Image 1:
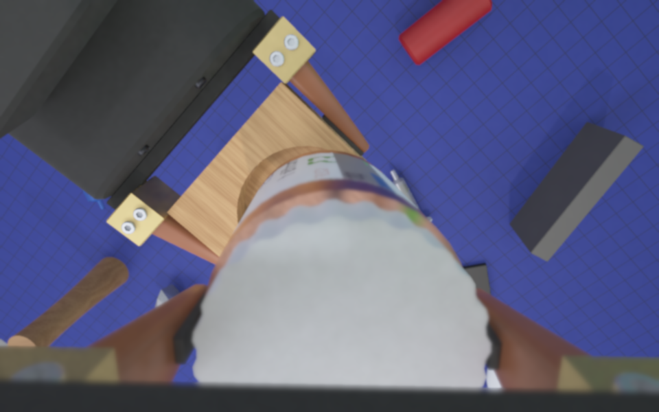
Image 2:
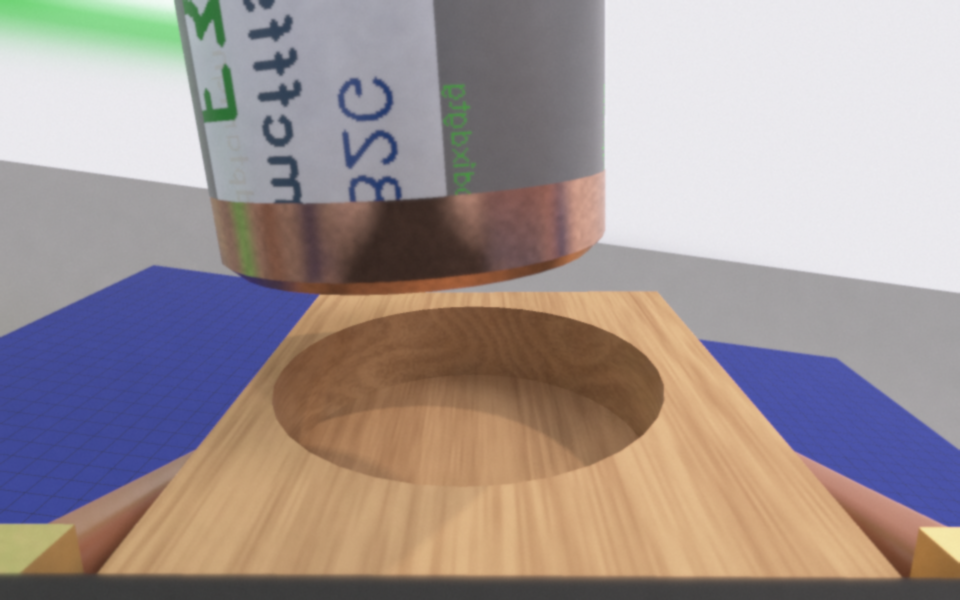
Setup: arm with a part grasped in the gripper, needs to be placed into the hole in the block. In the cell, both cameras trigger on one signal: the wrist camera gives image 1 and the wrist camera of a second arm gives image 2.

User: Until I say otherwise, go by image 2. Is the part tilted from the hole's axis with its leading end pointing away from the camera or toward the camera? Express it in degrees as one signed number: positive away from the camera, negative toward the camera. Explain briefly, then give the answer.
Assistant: Leading end at (418, 247)
30 mm back along its center line: (401, 40)
If it were straight, that would be at (410, 39)
The difference has a component of 0.9 px away from the camera
At about 0.65 px/mm, that's 0.9 / 0.65 = 1.4 mm
Its back end leans asin(1.4 / 30) = 3° that way, so its leading end points toward the camera
=> -3

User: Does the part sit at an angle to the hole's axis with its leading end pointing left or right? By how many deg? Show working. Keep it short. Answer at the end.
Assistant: Leading end at (418, 247)
30 mm back along its center line: (401, 40)
If it were straight, that would be at (410, 39)
The difference has a component of 9.5 px left
At about 7.11 px/mm, that's 9.5 / 7.11 = 1.3 mm
Its back end leans asin(1.3 / 30) = 2° that way, so its leading end points right
=> 2 deg right

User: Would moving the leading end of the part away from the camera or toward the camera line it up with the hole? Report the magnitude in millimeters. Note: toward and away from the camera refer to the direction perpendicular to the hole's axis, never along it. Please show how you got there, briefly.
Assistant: Image 2: leading end at (418, 247), hole at (469, 370)
Image 1: leading end at (326, 224), hole at (306, 216)
Let g be the gap along the axis, d the offset away from image 2's camera, and s the offset to the right in image 2
s ≈ -7.3 mm
In image 2 it looks 19.3 mm out along the axis: 0.9 g + 0.44 d + 0.02 s = 19.3
In image 1 it looks 8.3 mm across the axis (right is positive): 0.92 d - 0.4 s = 8.3
Solving: g = 18.7 mm, d = 5.8 mm
=> 5.8 mm toward
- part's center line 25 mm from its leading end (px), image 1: (329, 246)
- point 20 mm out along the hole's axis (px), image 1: (302, 230)
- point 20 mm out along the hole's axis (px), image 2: (467, 247)
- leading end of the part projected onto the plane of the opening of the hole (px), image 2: (423, 356)
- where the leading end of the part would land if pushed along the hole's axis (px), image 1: (327, 211)

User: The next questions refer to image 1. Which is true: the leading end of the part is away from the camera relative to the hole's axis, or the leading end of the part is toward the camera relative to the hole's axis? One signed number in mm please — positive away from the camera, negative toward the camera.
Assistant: -3.7

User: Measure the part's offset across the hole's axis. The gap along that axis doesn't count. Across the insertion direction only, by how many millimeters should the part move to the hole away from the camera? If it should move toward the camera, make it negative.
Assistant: +3.7 mm

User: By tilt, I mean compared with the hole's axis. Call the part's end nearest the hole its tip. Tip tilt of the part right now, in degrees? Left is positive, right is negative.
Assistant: +4°
